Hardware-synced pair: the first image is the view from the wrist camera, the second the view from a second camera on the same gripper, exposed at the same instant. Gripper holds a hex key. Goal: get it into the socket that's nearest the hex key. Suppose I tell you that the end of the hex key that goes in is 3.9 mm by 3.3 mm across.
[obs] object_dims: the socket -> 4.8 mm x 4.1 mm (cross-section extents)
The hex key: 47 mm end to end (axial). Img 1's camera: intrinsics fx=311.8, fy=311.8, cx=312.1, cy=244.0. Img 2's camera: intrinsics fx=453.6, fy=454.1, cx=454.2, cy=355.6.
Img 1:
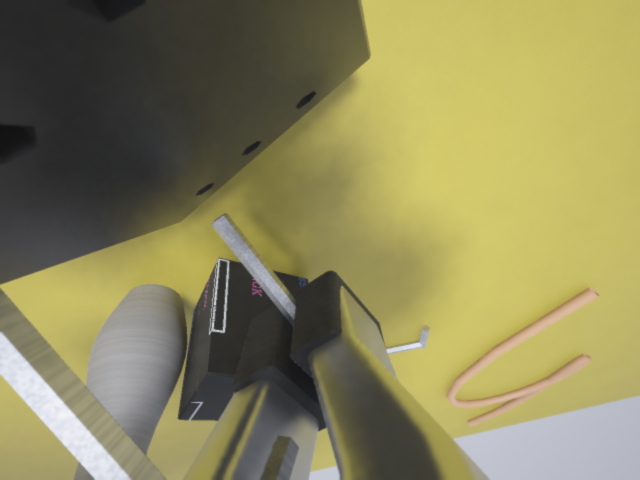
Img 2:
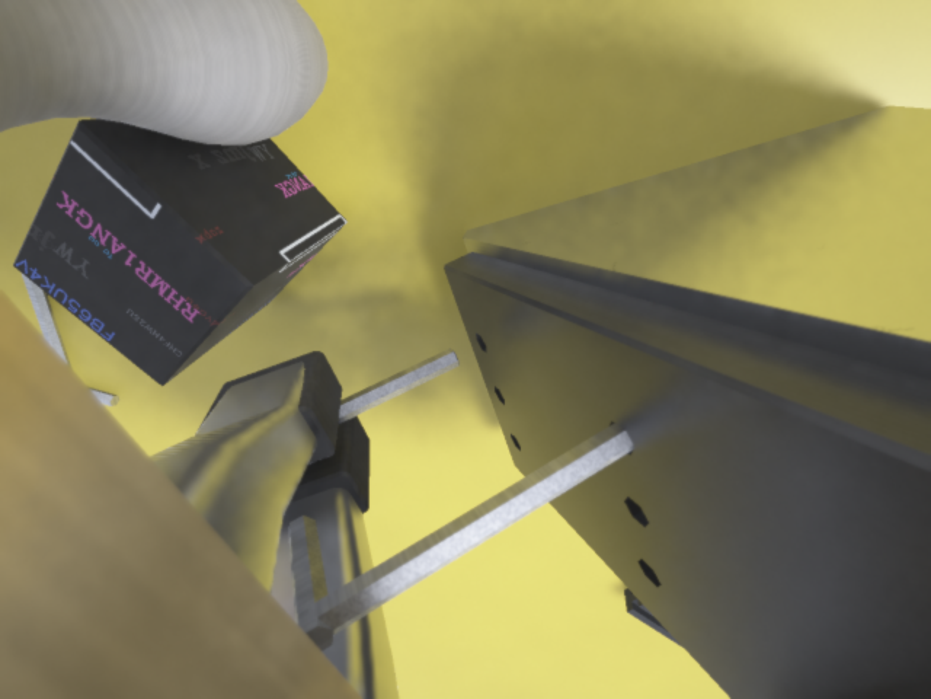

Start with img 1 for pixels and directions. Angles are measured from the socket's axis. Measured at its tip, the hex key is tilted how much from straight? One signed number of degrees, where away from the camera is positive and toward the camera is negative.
-2.6°
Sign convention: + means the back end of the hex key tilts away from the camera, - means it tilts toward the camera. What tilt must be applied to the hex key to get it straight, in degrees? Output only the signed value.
-2.6
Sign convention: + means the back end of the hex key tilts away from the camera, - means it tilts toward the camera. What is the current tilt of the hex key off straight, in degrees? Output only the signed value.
+2.6
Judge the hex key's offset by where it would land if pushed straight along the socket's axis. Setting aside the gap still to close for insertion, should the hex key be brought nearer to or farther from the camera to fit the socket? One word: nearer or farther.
farther
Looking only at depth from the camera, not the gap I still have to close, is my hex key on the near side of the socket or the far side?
It's on the near side.
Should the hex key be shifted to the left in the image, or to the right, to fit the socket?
It should be shifted to the right.
